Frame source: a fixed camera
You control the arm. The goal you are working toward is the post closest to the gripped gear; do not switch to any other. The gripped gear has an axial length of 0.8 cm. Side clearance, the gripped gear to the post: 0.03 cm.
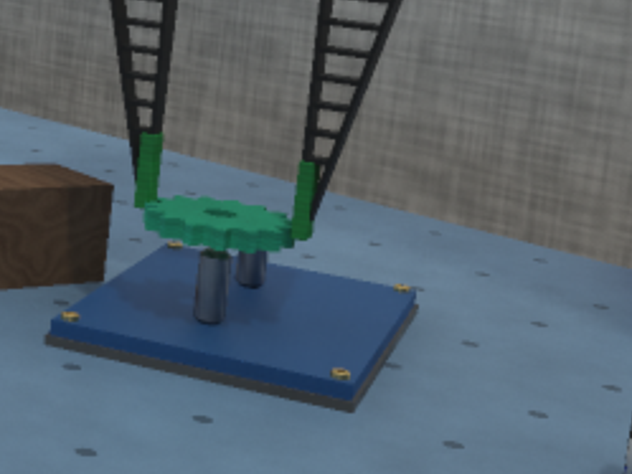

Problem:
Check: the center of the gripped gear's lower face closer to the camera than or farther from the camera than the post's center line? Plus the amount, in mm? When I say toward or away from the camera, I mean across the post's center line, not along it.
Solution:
Can't tell exactly from this view: somewhere between 1.0 mm closer and 17.0 mm farther. I'd look again from closer, or from another side.
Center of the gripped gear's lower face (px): (218, 233)
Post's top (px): (216, 250)
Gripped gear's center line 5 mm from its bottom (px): (219, 220)
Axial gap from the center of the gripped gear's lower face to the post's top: 6.2 mm
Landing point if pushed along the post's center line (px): (216, 249)
